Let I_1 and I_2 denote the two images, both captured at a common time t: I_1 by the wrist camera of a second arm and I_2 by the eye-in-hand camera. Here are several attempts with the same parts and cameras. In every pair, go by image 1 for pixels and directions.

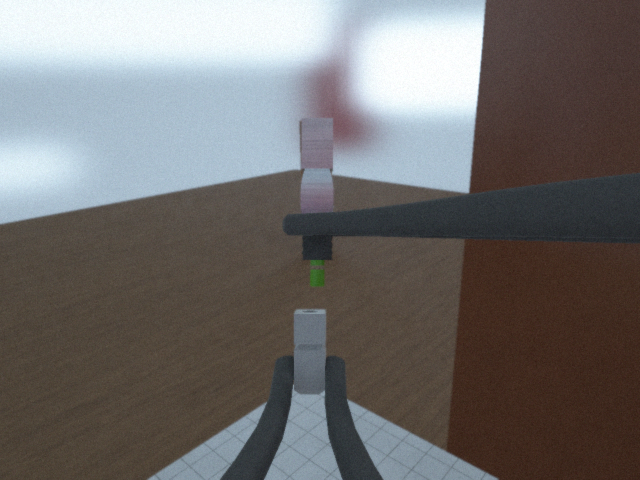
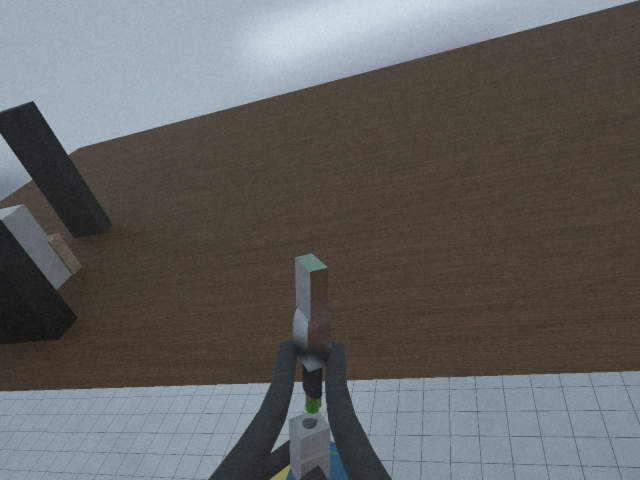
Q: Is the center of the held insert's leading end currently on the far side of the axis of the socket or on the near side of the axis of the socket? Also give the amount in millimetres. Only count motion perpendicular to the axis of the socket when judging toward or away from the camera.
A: far side, 0.1 mm
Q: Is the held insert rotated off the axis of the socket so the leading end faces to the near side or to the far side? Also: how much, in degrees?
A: 0 degrees
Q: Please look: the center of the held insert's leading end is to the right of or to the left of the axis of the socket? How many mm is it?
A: right, 2.1 mm
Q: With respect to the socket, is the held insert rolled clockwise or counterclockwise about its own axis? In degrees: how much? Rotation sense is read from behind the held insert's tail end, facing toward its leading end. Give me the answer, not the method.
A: 0 degrees
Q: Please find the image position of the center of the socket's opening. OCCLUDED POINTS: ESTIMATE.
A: (310, 311)
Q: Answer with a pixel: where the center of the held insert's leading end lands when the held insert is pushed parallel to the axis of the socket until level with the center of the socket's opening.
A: (317, 311)

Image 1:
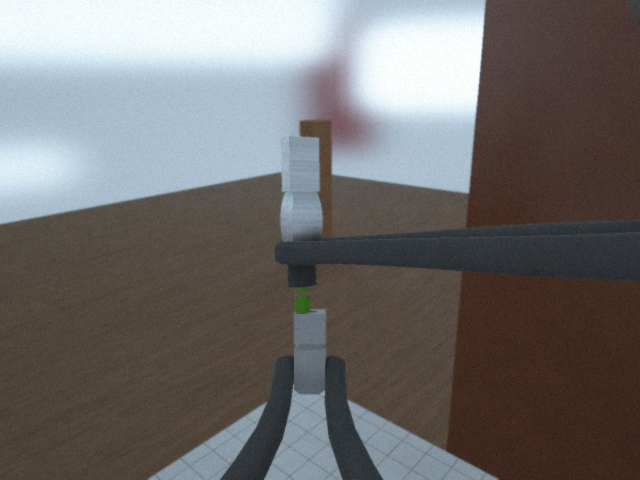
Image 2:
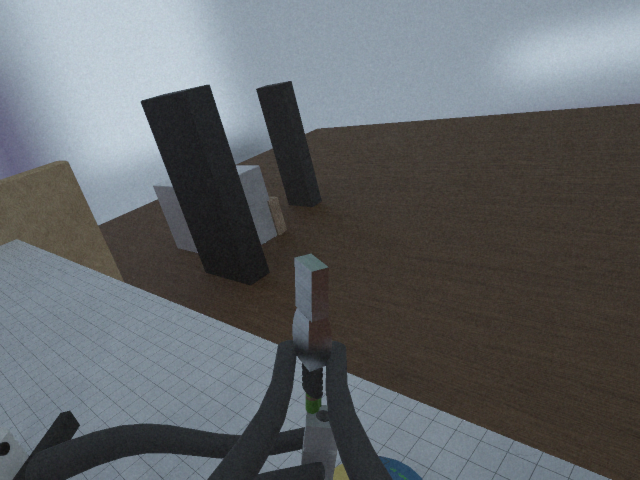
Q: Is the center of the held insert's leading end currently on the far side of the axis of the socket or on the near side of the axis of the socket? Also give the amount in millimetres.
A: near side, 3.5 mm
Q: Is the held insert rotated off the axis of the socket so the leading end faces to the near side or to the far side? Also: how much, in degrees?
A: far side, 6 degrees
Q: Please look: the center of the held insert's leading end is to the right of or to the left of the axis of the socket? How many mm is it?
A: left, 2.2 mm
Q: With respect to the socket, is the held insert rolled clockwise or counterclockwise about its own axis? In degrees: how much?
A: counterclockwise, 31 degrees
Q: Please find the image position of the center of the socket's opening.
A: (310, 311)
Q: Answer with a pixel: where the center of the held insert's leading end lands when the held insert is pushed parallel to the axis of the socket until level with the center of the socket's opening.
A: (302, 313)

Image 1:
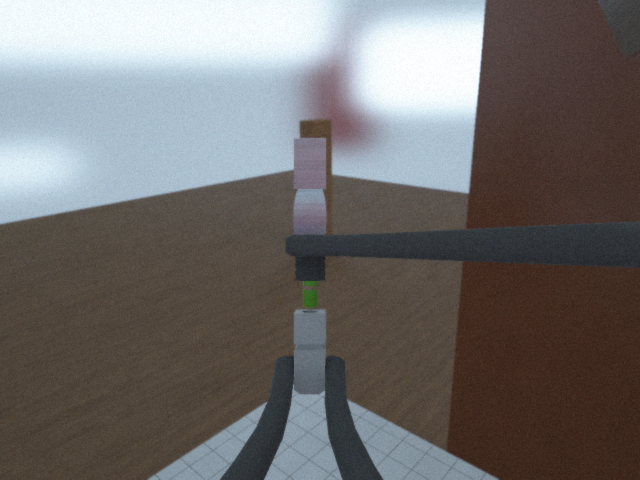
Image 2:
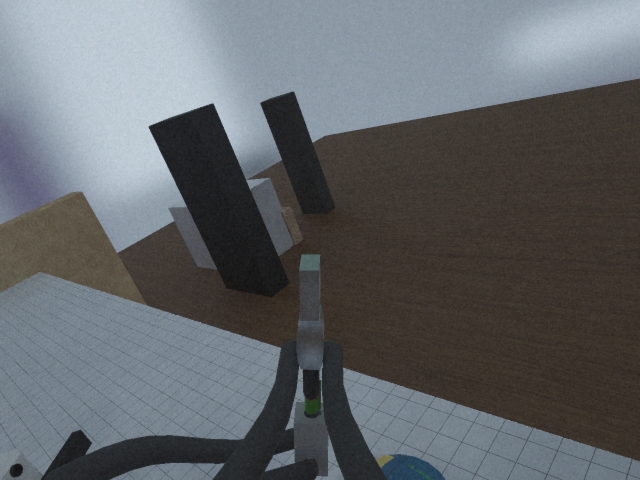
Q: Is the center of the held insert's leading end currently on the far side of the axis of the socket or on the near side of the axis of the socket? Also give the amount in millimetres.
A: 0.0 mm
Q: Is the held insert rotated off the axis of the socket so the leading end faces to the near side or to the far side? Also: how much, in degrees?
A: 0 degrees
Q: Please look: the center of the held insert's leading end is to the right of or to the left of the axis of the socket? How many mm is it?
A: 0.0 mm
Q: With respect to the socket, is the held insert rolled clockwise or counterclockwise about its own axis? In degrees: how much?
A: 0 degrees
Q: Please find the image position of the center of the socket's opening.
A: (310, 311)
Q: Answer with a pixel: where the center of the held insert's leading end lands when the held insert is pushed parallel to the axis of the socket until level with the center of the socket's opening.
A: (310, 311)

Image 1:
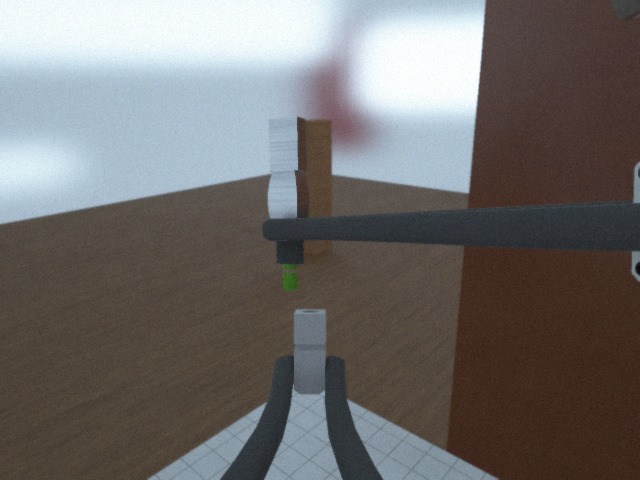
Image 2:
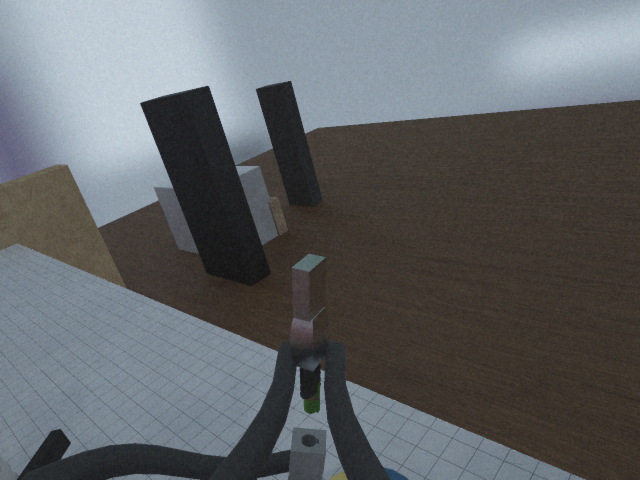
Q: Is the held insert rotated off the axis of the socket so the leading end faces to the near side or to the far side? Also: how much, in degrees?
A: far side, 5 degrees
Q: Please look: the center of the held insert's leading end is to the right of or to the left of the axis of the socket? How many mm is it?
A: left, 6.0 mm
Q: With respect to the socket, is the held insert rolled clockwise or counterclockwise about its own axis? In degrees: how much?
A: clockwise, 25 degrees
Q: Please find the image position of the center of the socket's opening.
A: (310, 311)
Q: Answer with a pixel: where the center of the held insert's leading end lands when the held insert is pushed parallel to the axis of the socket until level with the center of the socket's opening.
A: (290, 311)

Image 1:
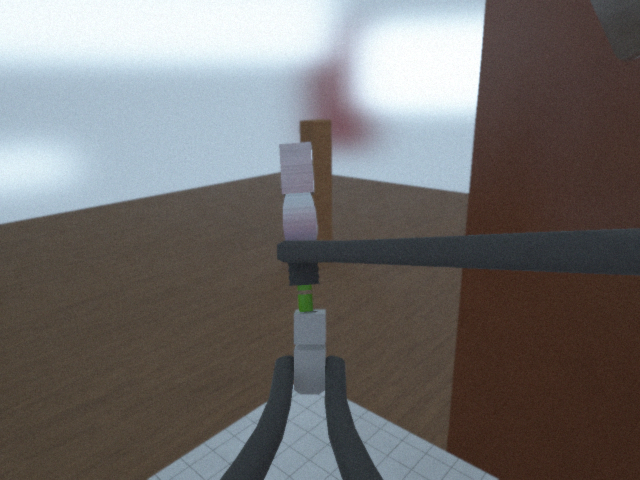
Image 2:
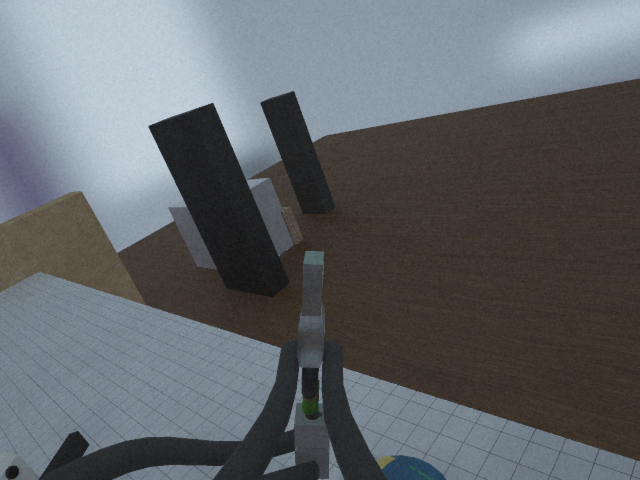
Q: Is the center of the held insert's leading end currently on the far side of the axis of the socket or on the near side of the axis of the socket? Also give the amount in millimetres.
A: near side, 1.1 mm
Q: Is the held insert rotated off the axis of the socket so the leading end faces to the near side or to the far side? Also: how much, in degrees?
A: near side, 2 degrees
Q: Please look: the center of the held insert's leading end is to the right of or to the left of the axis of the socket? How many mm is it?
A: left, 1.3 mm
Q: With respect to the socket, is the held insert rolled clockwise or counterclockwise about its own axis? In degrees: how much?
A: clockwise, 1 degree
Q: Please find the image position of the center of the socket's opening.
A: (310, 311)
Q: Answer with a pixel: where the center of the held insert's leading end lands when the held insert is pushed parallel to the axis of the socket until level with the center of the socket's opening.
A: (306, 312)

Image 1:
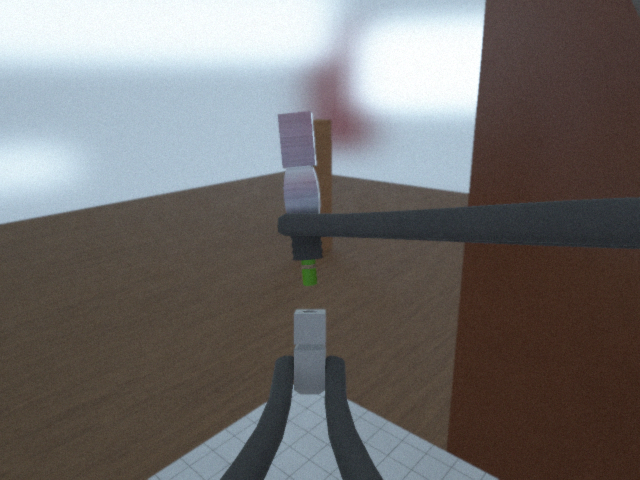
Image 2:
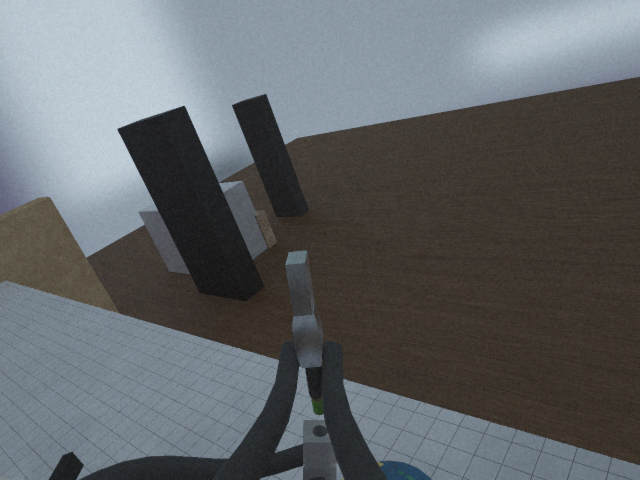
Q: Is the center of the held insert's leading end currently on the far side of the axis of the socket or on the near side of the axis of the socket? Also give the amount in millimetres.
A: 0.0 mm
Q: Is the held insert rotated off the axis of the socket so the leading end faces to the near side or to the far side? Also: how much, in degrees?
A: far side, 8 degrees
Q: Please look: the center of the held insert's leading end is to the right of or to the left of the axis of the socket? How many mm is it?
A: 0.0 mm
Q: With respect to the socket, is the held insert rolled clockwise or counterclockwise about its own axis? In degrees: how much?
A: clockwise, 3 degrees
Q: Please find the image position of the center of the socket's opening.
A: (310, 311)
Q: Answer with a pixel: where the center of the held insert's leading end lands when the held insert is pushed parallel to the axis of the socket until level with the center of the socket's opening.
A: (310, 311)
